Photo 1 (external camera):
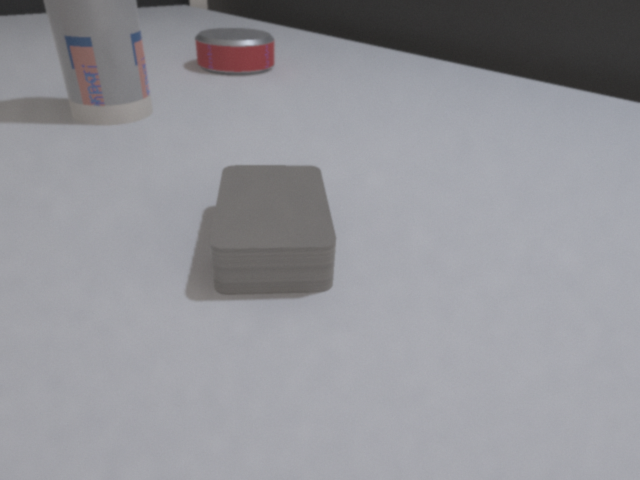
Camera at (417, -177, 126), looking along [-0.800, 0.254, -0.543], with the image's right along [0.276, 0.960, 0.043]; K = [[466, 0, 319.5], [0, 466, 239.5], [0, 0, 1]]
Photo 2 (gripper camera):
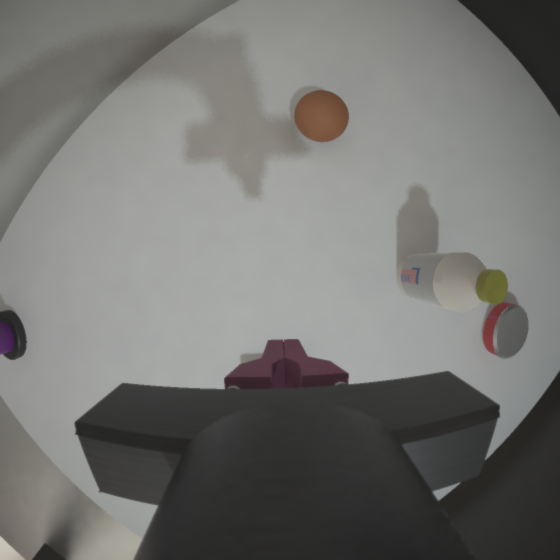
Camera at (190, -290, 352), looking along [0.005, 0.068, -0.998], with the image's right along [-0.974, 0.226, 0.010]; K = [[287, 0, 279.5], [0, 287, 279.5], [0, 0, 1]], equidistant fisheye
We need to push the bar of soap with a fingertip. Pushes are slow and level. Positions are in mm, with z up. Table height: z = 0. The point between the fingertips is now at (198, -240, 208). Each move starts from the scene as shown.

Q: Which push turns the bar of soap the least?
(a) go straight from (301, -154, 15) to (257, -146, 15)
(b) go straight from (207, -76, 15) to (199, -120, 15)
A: (a)

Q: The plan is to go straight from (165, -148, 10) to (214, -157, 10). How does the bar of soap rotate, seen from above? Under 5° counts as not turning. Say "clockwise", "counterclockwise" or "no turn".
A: counterclockwise

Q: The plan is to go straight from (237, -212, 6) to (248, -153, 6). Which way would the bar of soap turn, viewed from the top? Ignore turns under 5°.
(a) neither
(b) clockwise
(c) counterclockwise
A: c

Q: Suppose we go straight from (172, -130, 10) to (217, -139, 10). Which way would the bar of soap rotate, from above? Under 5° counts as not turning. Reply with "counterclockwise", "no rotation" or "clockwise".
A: no rotation

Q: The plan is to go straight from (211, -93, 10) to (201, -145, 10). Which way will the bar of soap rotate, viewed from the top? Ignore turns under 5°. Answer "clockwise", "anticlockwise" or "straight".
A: anticlockwise

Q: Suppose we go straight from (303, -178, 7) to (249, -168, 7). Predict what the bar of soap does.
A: It slides, and turns clockwise by about 10° (seen from above).

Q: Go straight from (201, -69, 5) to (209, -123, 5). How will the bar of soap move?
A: It slides, and turns counterclockwise by about 15° (seen from above).

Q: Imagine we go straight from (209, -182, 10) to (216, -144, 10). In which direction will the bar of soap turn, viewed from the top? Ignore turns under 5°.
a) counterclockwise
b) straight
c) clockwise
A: c

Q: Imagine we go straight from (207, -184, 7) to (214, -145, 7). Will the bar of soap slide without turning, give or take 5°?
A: No.

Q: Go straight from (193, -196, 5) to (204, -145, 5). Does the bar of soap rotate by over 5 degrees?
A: Yes

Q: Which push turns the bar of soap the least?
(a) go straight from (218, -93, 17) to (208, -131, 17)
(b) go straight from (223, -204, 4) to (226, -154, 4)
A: (b)
